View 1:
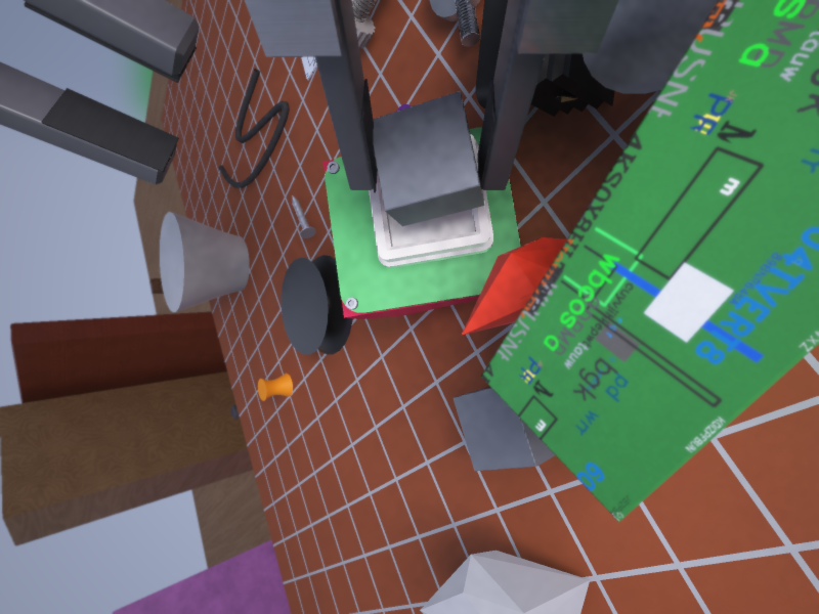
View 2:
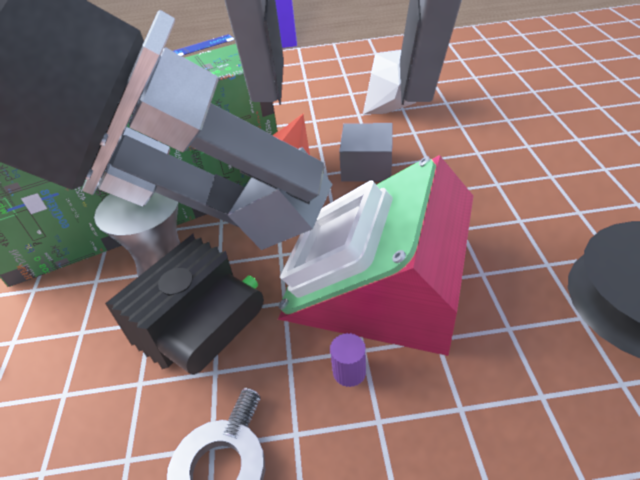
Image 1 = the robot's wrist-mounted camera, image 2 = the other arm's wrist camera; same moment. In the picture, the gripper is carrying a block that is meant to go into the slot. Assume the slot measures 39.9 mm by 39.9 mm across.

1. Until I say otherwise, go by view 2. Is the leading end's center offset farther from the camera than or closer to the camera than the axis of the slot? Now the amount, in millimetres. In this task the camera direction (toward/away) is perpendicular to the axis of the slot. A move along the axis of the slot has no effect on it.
2.2 mm farther
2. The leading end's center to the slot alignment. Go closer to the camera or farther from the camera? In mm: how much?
2.2 mm closer
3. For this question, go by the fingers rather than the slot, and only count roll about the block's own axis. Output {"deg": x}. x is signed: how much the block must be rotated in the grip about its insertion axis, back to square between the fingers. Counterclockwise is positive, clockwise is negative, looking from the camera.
{"deg": -12}
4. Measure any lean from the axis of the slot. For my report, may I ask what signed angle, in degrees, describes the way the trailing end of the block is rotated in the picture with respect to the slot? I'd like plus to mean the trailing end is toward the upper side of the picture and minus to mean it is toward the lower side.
+5°
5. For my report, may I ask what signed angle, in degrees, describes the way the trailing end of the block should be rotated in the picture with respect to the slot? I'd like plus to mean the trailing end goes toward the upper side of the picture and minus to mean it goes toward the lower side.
-5°
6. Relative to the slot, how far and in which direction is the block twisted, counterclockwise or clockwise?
It's twisted 2° counterclockwise.
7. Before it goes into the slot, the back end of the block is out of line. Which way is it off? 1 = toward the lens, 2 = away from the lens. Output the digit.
1
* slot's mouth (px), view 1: (426, 196)
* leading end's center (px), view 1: (435, 176)
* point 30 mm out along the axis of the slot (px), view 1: (418, 171)
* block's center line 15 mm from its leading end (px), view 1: (427, 162)
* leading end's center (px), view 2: (297, 217)
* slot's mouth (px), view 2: (326, 229)
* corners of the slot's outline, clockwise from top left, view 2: (313, 218), (363, 190), (343, 242), (289, 268)
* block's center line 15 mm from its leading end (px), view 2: (279, 196)
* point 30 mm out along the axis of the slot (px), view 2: (286, 190)
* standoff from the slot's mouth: 15.4 mm
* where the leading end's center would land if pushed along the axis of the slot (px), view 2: (317, 236)
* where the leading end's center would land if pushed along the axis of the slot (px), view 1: (437, 188)
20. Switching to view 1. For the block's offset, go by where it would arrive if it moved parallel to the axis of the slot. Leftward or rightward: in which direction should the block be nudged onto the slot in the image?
Leftward
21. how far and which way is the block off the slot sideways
6.0 mm right
